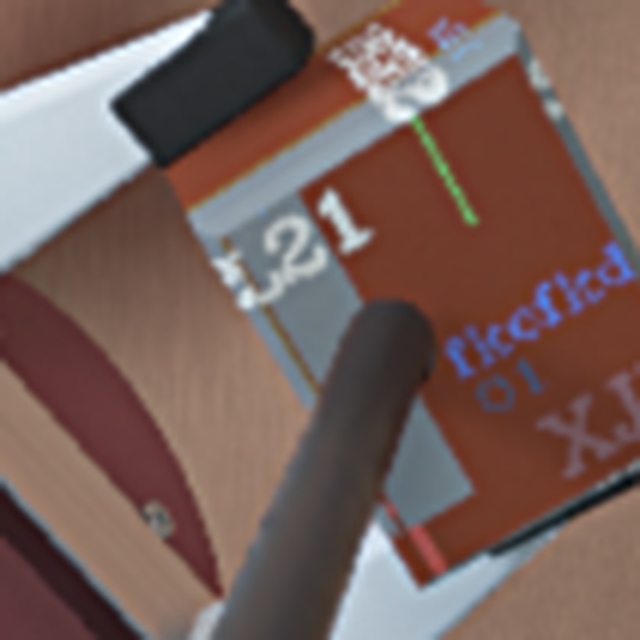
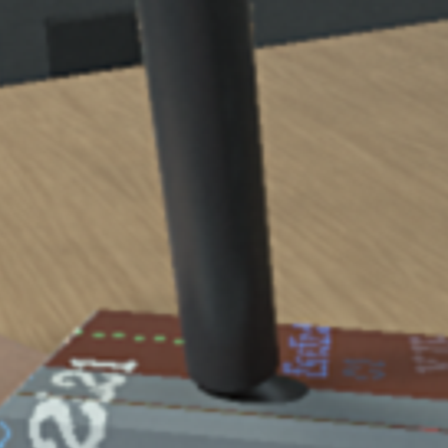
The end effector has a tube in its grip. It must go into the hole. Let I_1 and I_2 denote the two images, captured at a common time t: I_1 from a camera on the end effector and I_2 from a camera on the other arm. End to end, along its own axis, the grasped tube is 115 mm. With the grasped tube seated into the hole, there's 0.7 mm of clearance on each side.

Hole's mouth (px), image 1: (386, 354)
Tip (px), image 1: (390, 338)
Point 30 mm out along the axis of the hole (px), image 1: (465, 473)
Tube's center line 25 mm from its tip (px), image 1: (342, 457)
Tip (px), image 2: (232, 363)
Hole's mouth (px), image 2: (252, 386)
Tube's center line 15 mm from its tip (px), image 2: (215, 206)
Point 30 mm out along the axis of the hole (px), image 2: (274, 17)
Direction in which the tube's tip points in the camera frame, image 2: [0.10, 0.85, 0.52]
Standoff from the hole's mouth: 0.002 m
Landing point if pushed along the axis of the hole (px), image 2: (231, 381)
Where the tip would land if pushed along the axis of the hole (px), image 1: (386, 333)
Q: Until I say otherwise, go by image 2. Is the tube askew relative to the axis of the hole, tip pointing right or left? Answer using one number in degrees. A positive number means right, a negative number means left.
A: 7.4
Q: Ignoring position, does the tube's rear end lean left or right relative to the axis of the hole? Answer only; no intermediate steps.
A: Left
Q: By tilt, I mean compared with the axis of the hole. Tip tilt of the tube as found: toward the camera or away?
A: As found, the tip is tilted 19.5° away from the camera.
